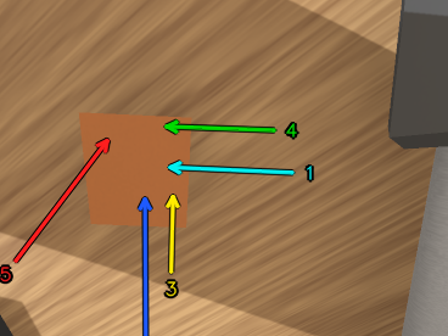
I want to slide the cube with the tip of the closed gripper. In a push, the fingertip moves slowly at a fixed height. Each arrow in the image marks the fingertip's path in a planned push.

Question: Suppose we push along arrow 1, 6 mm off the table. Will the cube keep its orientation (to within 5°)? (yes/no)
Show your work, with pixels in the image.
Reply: The push goes from (292, 172) to (170, 167).
In the image, it goes mostly left.
The center of mass is at (143, 169).
The push's line passes through the center of mass.
Pushing left, through the center of mass, slides it with almost no turn.
Answer: yes
